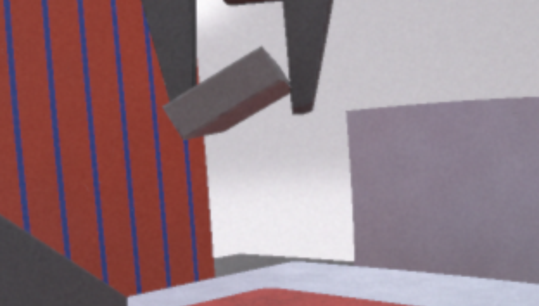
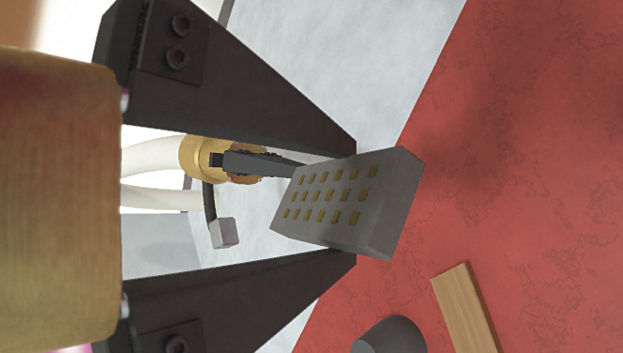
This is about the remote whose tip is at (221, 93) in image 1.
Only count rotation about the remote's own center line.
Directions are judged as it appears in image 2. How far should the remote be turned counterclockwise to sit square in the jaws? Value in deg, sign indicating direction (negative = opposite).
26.0

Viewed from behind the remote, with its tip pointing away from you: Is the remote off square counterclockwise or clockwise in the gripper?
Clockwise

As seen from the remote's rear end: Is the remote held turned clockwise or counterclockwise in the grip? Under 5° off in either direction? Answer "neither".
Clockwise
